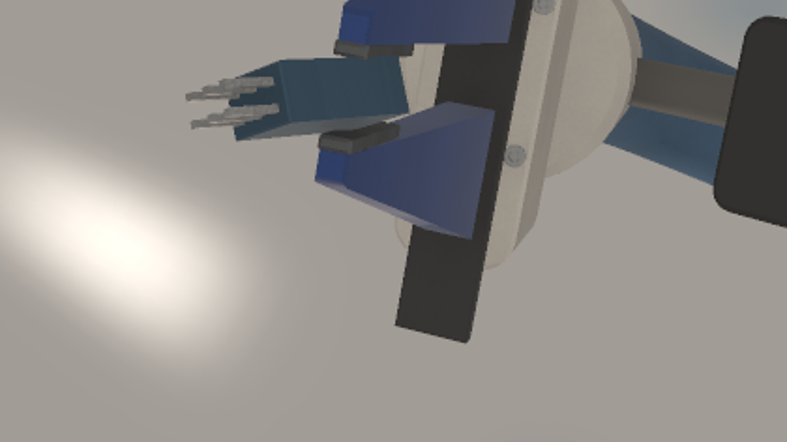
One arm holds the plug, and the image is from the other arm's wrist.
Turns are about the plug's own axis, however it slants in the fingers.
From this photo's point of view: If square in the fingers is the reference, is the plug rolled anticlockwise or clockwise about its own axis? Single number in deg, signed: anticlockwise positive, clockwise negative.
24.0
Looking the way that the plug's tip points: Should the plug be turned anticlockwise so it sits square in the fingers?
yes
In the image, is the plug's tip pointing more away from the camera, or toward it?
toward
